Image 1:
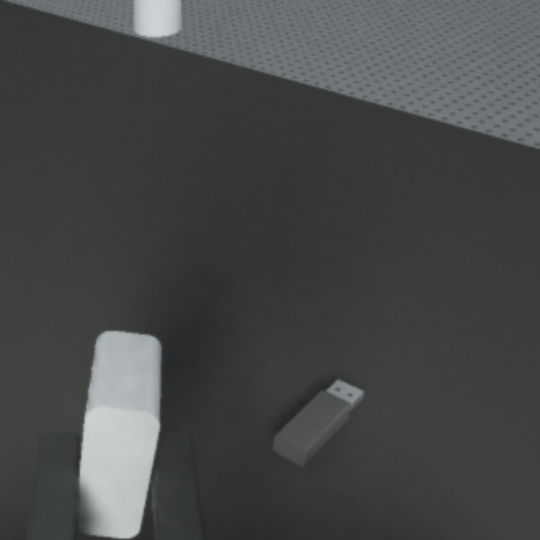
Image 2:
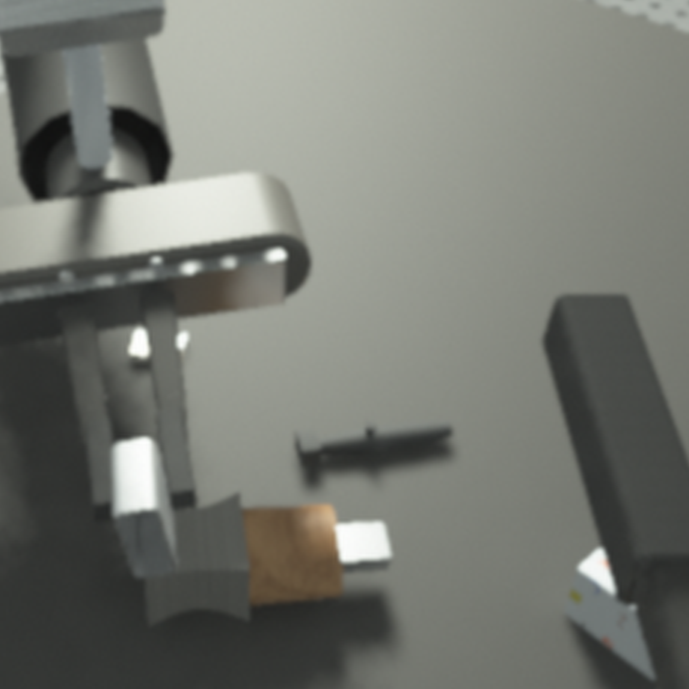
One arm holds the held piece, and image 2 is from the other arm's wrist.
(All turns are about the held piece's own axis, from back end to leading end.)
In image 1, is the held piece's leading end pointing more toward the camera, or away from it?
away
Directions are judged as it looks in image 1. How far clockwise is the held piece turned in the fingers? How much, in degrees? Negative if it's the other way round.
5
